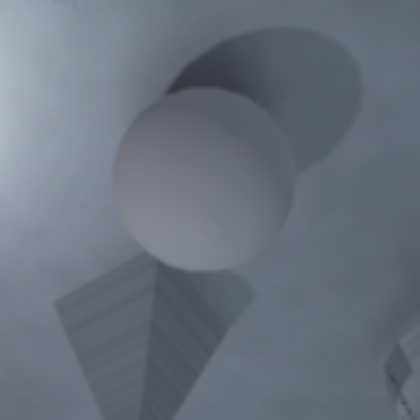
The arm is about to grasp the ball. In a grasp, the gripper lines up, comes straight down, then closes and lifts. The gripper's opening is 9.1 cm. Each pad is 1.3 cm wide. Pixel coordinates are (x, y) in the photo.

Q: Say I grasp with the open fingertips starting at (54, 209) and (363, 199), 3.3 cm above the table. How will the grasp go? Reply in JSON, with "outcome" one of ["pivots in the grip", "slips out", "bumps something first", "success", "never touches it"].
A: {"outcome": "success"}
